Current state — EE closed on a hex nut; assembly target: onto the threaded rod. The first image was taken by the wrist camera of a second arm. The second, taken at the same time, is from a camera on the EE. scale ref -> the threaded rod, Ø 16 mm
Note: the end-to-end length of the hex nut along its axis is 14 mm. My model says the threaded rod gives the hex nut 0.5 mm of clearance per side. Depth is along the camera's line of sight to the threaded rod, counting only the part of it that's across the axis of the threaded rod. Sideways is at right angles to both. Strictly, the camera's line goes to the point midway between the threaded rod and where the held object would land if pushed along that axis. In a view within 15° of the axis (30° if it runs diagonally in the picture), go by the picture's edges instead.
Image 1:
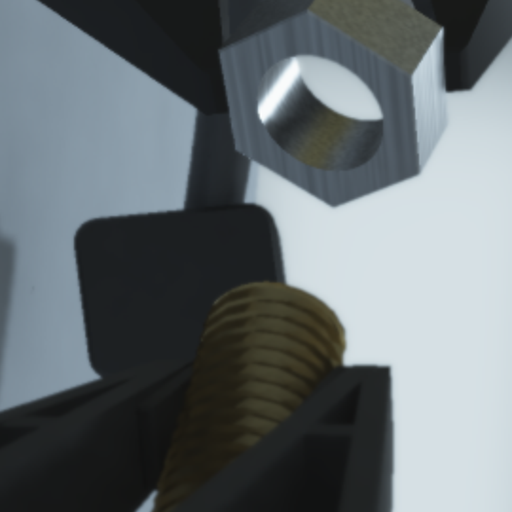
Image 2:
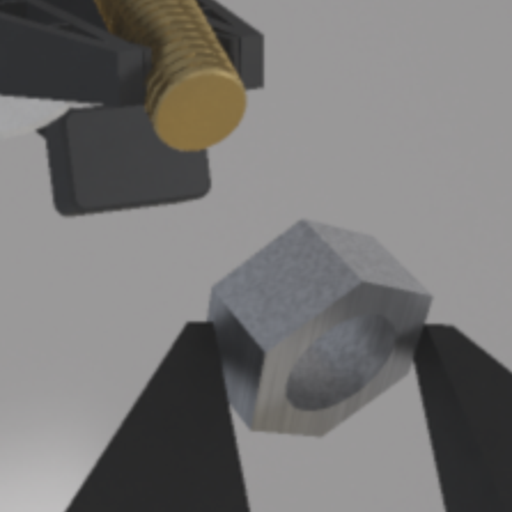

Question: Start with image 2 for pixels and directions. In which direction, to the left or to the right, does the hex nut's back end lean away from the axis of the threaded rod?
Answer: right
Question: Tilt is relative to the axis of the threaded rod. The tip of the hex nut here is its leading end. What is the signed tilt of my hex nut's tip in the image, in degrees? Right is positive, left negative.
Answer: -12°
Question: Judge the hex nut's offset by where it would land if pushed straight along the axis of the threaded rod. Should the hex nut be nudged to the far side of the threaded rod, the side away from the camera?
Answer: No
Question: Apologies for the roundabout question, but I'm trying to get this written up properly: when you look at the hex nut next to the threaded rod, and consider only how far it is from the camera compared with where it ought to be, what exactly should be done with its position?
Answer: Move it closer to the camera
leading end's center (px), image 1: (320, 115)
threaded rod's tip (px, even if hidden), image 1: (276, 333)
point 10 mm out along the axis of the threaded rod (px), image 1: (289, 279)
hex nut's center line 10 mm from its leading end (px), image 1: (346, 77)
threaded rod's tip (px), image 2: (201, 113)
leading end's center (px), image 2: (284, 299)
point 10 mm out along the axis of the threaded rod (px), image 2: (220, 150)
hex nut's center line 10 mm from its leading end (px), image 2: (325, 346)
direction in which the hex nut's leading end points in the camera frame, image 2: [-0.40, -0.64, 0.66]
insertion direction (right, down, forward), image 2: [-0.18, -0.69, 0.70]
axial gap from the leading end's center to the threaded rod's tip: 39.5 mm
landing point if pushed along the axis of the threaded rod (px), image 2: (202, 134)
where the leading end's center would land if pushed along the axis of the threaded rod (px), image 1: (277, 304)
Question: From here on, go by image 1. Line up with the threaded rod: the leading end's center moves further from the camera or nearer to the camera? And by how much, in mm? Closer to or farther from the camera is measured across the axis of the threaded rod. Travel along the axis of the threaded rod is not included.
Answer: further, 4.3 mm
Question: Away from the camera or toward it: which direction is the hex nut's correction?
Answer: Away from the camera.
